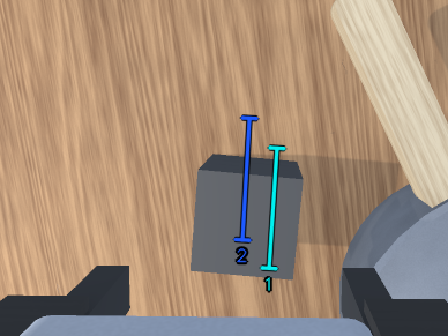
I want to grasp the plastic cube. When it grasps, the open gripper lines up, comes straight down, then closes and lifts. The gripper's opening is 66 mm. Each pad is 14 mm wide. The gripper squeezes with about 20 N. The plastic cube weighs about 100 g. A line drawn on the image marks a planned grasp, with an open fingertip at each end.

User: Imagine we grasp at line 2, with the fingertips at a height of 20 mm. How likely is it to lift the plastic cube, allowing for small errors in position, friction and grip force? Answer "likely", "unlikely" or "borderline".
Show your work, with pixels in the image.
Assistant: Open fingertips: (242, 239) and (249, 118)
Way in: a finger hits the plastic cube at (250, 275).
Answer: unlikely
